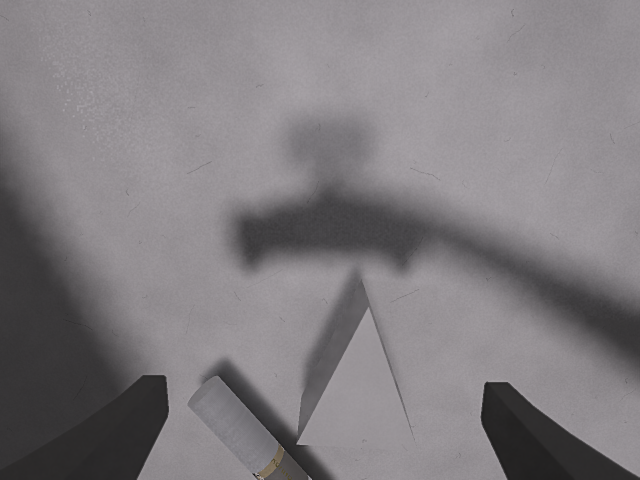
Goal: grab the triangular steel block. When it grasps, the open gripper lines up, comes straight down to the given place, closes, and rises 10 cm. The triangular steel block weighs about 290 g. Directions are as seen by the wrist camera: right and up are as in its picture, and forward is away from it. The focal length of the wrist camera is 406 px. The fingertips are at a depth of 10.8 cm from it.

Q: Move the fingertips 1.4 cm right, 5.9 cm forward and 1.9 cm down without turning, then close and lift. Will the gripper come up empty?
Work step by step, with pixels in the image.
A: Open fingertips: (255, 385) and (459, 389)
Their height above the table: 0.9 cm
Way in: clear.
The fingers overlap it by 2.1 cm from their tips.
Width at the pads: 4.2 cm
Once gripped, the pads press on it about 20° from head-on.
Weight: about 290 g
Center of mass: (357, 380), 0.7 cm horizontally from the middle of where it's gripped
The pads can hold that.
Answer: No

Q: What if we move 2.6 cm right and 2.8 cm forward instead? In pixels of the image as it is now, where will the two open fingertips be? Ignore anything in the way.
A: (274, 362) and (526, 367)

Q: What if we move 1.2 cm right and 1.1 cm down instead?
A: (211, 436) and (526, 443)

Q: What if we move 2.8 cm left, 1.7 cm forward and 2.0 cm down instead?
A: (98, 437) and (369, 443)

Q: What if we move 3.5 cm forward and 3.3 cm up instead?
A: (204, 264) and (442, 268)

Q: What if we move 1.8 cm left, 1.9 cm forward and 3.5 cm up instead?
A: (133, 260) and (401, 265)
